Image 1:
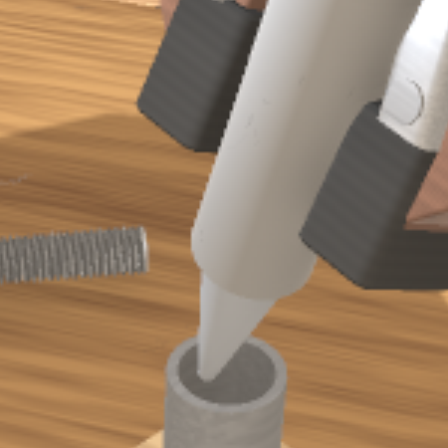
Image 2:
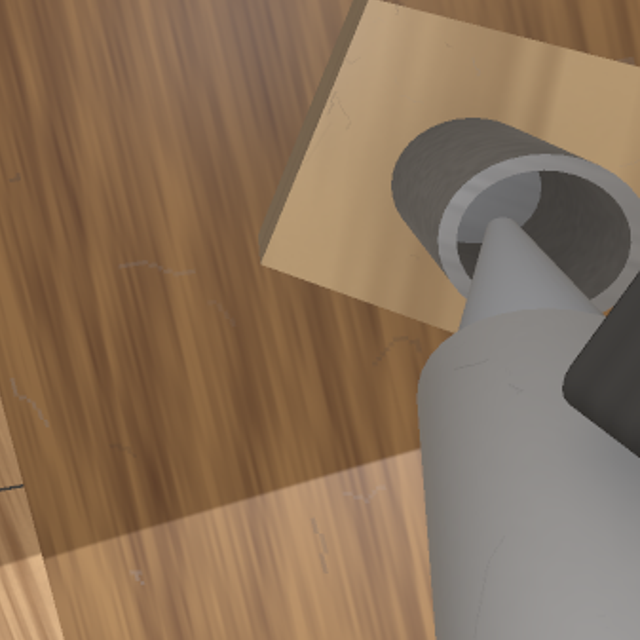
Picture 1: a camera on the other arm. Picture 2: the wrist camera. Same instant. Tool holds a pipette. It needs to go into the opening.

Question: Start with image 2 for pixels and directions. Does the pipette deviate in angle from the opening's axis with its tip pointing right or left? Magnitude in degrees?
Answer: Right, 5.3 deg

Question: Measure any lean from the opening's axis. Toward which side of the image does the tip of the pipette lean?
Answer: Right

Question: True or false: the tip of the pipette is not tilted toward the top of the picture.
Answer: False

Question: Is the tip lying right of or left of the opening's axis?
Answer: Left

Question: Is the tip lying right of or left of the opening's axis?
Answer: Left

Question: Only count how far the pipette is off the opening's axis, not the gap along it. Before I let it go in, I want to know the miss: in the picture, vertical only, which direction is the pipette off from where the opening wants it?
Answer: Up

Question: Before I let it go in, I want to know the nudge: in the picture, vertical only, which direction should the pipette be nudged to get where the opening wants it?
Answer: Down

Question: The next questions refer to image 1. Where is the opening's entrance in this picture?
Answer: (226, 371)

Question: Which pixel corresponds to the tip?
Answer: (206, 373)

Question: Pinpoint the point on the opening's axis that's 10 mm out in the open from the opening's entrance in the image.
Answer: (231, 309)

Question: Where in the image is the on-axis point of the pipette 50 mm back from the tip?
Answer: (308, 97)

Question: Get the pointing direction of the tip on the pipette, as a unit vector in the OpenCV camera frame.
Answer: [-0.20, 0.60, 0.78]

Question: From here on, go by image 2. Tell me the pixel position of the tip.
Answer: (502, 229)

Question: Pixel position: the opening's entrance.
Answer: (541, 241)

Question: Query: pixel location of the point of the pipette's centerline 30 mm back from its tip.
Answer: (568, 468)

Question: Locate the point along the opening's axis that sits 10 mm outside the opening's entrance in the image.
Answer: (583, 274)

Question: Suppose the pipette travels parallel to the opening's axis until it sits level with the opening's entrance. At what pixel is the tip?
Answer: (497, 225)

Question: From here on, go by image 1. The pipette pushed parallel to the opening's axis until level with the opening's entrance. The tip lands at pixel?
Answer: (206, 382)

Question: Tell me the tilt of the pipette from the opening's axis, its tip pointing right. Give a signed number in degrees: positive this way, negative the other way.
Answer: -10.2

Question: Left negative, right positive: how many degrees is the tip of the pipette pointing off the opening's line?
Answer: -10.2°
